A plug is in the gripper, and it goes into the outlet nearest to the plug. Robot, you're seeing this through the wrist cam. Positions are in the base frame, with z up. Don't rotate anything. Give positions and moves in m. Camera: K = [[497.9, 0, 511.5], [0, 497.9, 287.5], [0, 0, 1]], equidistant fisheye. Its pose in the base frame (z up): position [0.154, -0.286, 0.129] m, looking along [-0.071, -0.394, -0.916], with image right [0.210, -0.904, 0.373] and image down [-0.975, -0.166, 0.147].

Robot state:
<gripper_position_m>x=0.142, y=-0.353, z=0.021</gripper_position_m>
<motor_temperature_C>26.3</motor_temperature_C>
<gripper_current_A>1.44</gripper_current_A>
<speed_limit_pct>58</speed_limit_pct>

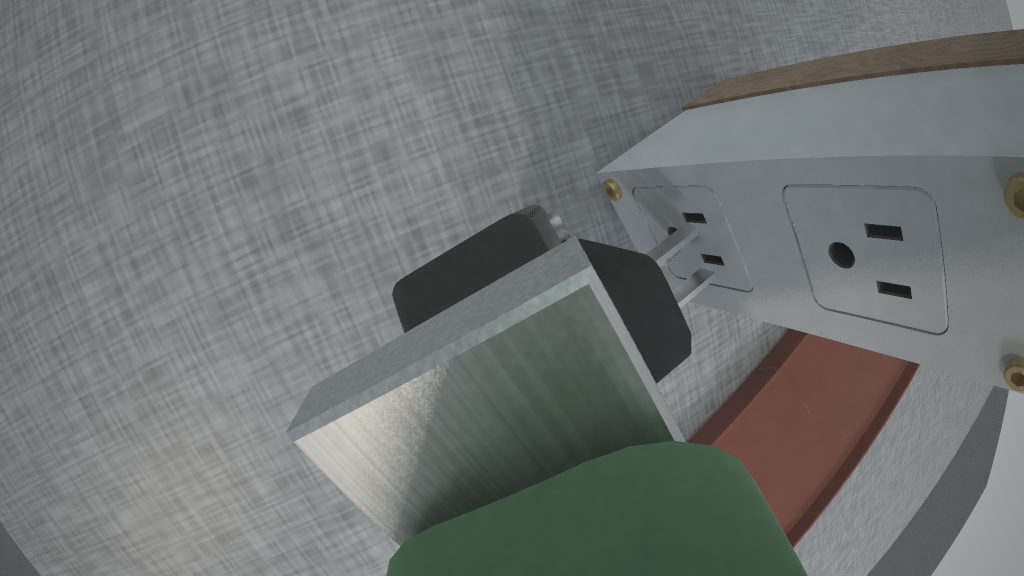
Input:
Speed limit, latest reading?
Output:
58%
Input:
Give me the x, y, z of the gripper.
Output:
x=0.142, y=-0.353, z=0.021
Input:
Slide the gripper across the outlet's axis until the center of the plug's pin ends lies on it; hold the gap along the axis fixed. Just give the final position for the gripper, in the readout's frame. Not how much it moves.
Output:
x=0.143, y=-0.352, z=0.020
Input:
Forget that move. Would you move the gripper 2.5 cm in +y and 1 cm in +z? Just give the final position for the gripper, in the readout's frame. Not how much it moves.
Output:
x=0.142, y=-0.328, z=0.031
